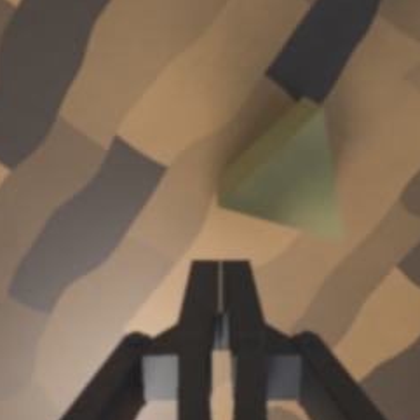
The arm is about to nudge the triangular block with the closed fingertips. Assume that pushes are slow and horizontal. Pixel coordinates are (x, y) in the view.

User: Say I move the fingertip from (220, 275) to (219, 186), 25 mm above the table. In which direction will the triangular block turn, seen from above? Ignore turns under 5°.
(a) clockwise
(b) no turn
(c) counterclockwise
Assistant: a

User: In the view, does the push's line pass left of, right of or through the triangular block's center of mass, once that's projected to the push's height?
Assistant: Left of it

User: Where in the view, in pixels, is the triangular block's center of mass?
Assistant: (287, 173)
